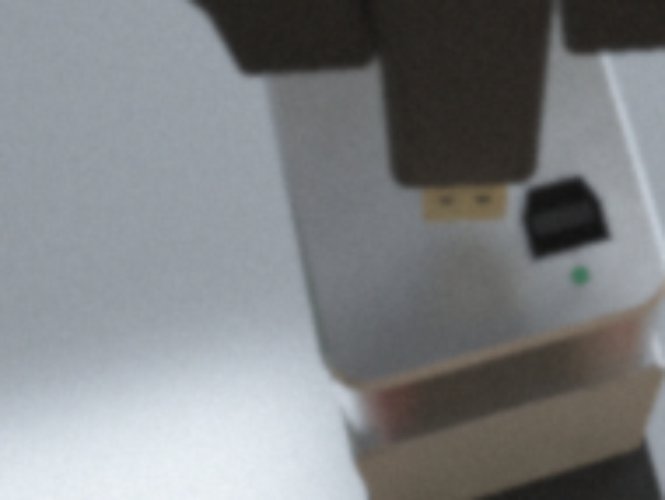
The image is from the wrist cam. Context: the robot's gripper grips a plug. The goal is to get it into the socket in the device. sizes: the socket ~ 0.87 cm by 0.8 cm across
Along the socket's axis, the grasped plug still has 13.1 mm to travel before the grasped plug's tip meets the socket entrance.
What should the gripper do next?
Tilt the plug's tail end 3 degrees to the near side, pivoting on its leading end. Twist it 12 degrees counterclockwise, as seen from its tail end. Move the plug 10.1 mm right and 0.9 mm to the far side. Then guide it straight in.

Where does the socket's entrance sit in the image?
(563, 215)

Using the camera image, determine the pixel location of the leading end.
(463, 186)

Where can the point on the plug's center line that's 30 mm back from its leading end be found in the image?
(464, 49)

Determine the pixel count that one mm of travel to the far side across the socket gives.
9.0

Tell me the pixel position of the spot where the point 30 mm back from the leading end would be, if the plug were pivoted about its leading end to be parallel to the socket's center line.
(453, 67)

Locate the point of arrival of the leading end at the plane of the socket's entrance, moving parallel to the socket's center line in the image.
(467, 227)

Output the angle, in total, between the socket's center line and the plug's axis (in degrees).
4 degrees
